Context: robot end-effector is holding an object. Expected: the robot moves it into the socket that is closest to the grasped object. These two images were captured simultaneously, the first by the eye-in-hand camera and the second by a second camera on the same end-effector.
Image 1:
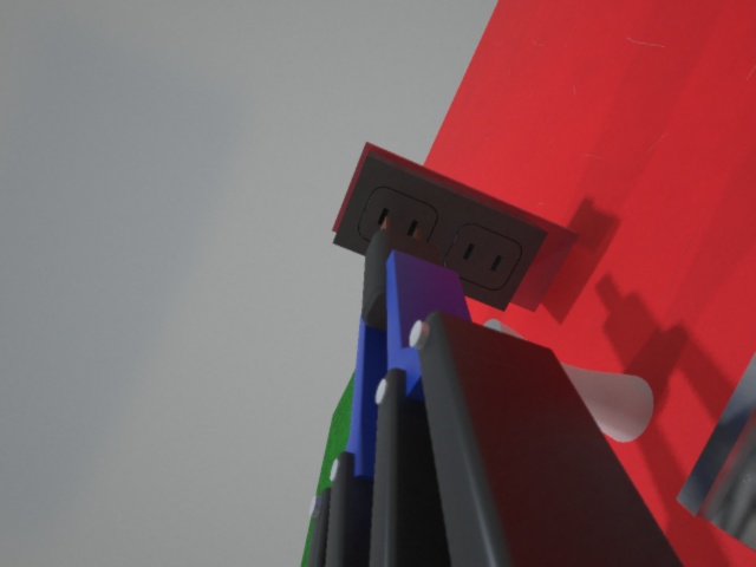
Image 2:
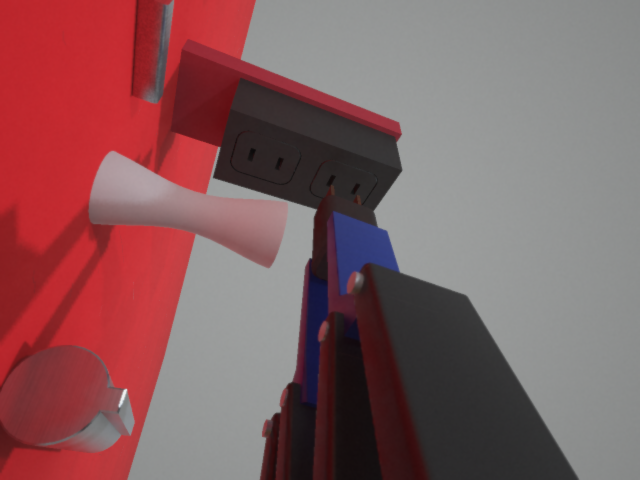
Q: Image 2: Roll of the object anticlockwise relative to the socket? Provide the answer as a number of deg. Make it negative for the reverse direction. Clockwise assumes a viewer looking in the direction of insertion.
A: 0
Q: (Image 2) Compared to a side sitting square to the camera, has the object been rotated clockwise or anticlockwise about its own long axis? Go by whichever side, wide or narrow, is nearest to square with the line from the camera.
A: Clockwise
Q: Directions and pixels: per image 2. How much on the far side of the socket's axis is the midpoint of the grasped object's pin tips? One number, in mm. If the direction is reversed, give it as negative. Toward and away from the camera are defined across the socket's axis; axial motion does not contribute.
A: -0.8
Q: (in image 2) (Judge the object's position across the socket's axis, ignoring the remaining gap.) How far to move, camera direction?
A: 0.8 mm away from the camera.
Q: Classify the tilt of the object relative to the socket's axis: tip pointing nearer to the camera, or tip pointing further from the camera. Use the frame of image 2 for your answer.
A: Further
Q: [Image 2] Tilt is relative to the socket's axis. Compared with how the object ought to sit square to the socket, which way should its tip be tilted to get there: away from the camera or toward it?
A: Toward it
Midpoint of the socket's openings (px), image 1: (397, 222)
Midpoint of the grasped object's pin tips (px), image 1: (399, 229)
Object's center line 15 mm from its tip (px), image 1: (401, 248)
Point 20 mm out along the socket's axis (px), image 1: (399, 234)
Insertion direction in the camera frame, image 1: [0.01, -0.34, 0.94]
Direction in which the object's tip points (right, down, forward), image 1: [0.01, -0.56, 0.83]
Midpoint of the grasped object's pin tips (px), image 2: (342, 195)
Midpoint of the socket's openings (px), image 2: (343, 185)
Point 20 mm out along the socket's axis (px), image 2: (344, 214)
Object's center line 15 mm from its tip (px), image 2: (344, 212)
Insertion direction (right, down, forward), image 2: [0.01, -0.74, 0.67]
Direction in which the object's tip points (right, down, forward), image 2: [0.01, -0.56, 0.83]
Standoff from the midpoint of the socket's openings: 8.5 mm
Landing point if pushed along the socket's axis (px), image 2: (342, 183)
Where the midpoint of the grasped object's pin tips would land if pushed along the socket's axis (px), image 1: (399, 224)
